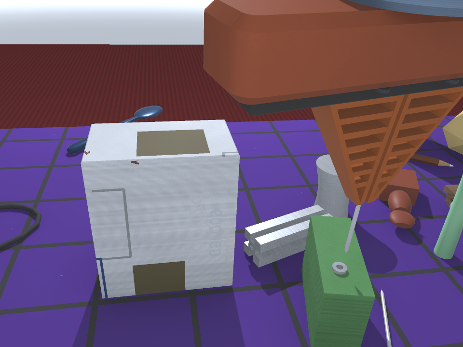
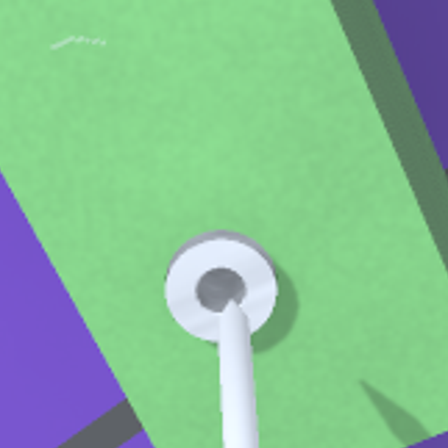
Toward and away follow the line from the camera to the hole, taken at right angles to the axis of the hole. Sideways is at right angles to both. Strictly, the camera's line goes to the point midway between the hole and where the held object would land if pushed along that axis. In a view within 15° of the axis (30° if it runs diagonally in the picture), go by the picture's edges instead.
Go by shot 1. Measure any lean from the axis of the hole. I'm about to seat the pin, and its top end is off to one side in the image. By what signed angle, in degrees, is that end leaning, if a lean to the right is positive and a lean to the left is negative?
2°
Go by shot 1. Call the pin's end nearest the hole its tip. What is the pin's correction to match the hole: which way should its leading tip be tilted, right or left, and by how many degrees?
Right, 2 degrees
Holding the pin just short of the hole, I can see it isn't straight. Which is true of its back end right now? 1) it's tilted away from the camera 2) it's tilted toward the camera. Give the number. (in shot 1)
2
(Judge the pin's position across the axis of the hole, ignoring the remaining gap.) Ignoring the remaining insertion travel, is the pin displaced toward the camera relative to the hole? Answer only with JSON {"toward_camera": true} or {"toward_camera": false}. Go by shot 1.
{"toward_camera": false}
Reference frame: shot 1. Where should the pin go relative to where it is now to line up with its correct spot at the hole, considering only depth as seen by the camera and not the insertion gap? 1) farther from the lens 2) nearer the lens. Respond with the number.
2
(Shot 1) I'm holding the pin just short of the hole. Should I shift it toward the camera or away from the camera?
I should shift it toward the camera.
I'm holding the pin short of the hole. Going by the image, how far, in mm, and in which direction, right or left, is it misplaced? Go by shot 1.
1.2 mm, right
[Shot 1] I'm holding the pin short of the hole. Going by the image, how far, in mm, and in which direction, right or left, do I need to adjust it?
1.2 mm, left
